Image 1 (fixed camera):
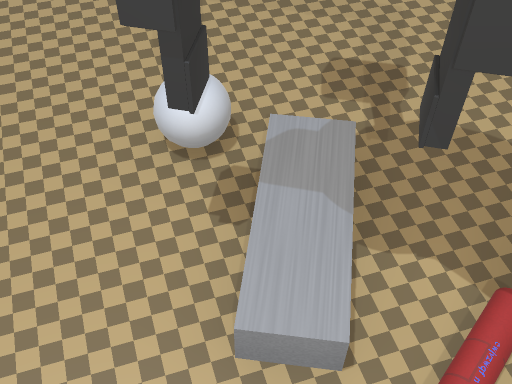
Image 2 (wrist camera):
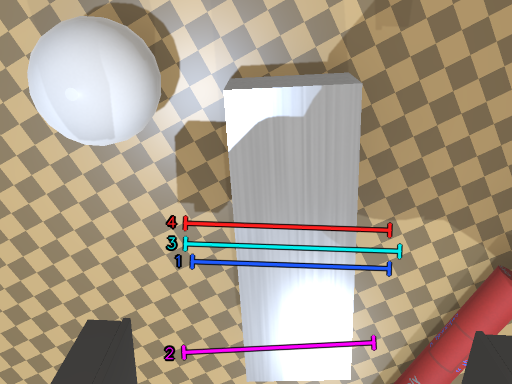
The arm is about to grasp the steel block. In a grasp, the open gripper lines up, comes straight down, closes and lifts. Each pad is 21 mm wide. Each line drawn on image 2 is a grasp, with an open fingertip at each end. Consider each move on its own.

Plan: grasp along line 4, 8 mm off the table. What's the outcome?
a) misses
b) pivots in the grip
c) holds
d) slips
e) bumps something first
c

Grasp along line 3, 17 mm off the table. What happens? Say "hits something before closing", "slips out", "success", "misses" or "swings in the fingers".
success

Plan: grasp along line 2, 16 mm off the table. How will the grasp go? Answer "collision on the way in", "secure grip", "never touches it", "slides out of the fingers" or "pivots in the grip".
pivots in the grip
